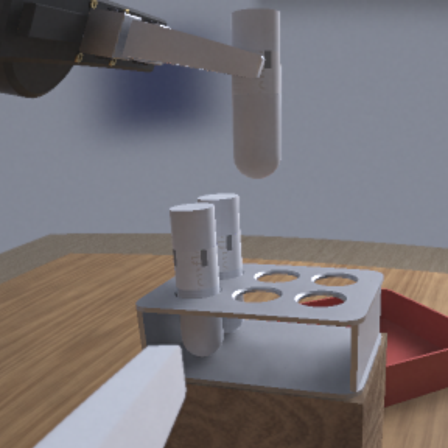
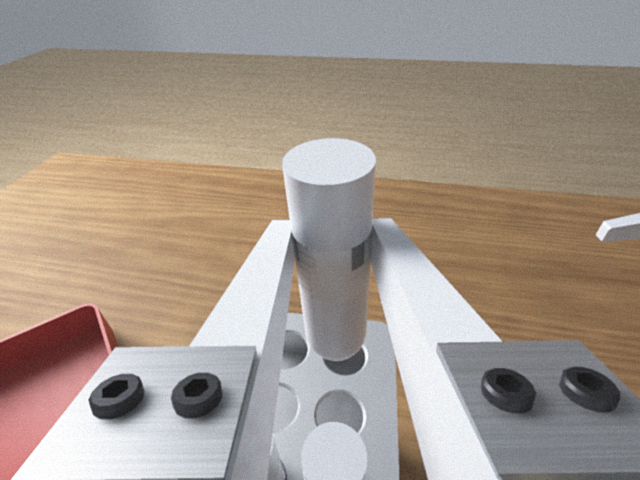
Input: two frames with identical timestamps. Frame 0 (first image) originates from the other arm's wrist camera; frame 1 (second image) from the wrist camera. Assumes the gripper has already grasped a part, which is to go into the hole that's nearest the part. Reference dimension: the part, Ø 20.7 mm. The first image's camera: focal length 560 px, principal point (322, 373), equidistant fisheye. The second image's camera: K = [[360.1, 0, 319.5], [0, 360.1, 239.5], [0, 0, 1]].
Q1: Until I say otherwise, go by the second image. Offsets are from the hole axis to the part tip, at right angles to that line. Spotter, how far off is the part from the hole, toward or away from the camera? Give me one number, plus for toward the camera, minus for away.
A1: -2 mm

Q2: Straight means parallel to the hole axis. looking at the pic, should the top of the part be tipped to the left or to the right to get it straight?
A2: right

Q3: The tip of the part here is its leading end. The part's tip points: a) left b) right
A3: b

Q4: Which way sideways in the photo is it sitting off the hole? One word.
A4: left

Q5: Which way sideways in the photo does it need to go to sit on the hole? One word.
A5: right

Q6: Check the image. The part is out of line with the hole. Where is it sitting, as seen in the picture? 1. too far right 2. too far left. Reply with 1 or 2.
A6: 2
